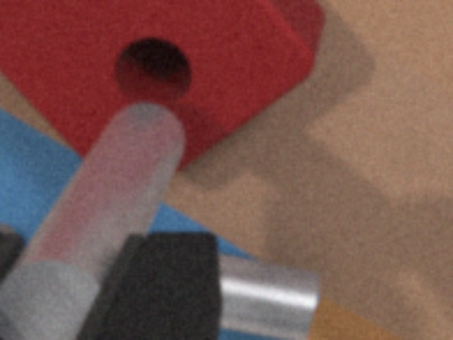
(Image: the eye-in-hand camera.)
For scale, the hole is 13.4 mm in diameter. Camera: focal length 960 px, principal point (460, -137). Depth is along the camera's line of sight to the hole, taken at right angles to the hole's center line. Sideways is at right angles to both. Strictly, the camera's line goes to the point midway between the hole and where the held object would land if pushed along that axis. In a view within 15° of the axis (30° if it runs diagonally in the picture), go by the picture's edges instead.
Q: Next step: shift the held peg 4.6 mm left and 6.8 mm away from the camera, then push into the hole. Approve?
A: No. That move goes the wrong way. Tilt the held peg's tail end 5° away from the camera, pivoting on its tip. Move the held peg 4.6 mm left and 6.8 mm towards the camera. Then guide it straight in.
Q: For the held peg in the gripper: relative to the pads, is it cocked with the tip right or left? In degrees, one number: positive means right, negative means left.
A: -5
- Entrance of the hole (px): (153, 73)
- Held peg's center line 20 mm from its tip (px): (112, 198)
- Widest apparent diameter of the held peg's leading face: 80 px
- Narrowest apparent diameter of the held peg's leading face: 74 px
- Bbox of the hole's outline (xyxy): [114, 37, 191, 108]
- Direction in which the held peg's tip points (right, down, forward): [-0.08, -0.15, 0.99]
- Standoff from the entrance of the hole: 8.6 mm
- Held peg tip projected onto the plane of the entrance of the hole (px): (158, 116)
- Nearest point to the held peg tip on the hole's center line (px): (139, 95)
